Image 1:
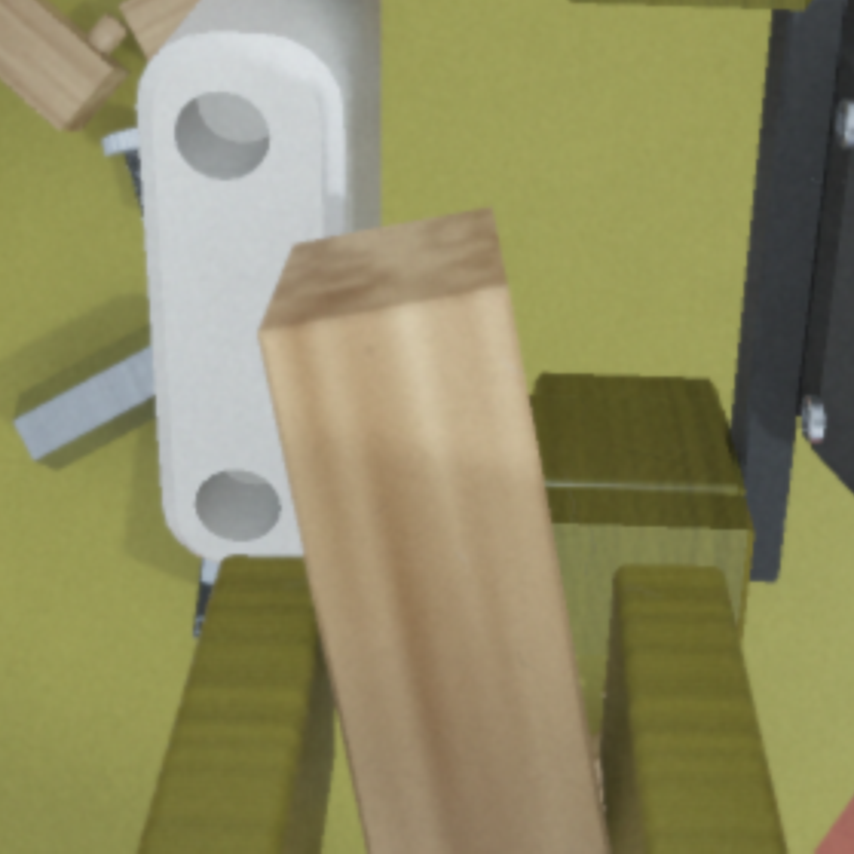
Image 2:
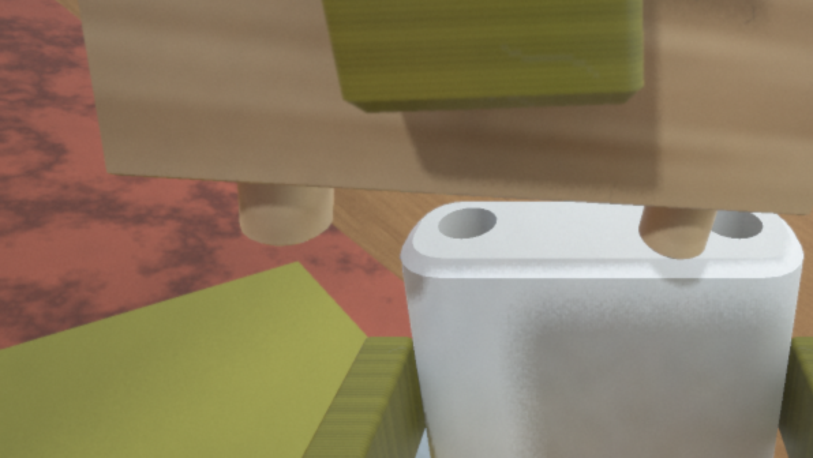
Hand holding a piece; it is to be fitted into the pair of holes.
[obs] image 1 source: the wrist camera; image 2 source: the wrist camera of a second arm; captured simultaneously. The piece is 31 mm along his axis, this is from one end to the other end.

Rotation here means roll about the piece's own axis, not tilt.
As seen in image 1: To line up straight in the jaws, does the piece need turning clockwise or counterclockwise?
clockwise

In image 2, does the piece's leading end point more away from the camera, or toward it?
away

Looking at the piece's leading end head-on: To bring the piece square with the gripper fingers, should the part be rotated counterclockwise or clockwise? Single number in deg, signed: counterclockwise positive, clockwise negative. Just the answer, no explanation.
11.7

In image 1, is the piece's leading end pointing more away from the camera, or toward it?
away
